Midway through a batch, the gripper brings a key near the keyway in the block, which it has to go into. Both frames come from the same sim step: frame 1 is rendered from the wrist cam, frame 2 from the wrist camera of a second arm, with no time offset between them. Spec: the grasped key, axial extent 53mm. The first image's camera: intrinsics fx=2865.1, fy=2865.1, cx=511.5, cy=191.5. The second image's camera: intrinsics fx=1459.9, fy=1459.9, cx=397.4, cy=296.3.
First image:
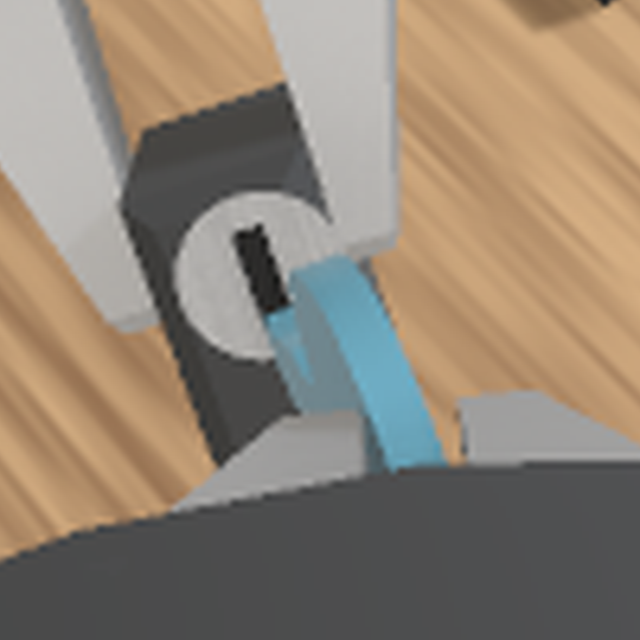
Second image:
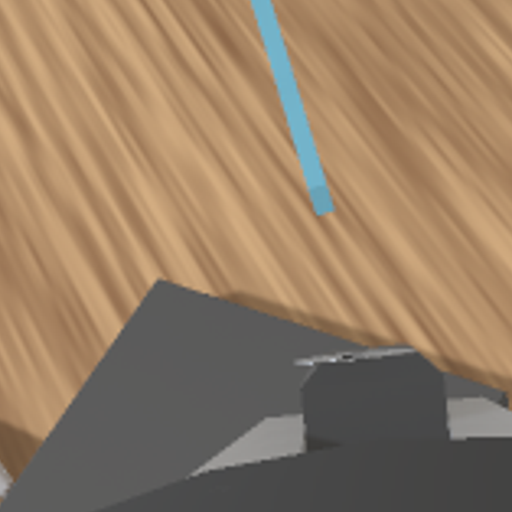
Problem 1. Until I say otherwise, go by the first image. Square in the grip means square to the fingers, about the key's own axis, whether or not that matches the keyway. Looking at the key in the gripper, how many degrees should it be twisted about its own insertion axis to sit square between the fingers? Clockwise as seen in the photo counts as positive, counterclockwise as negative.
12°
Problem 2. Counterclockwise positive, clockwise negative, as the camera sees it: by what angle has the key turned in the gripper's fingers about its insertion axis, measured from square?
12°
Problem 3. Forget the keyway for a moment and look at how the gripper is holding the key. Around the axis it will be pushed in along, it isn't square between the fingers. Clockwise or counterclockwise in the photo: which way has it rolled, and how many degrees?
counterclockwise, 12 degrees
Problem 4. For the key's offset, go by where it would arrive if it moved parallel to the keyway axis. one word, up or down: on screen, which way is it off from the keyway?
down
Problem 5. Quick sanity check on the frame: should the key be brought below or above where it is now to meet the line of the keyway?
Above
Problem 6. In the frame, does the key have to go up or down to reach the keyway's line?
It has to go up in the frame.
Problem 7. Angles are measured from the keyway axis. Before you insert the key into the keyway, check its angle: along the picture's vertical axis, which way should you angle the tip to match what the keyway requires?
Up
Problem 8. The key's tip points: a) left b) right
a
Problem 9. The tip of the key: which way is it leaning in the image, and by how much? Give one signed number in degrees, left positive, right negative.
10°
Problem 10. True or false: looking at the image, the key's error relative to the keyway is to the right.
True
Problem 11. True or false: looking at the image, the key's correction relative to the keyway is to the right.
False
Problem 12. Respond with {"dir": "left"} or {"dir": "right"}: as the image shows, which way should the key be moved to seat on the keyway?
{"dir": "left"}
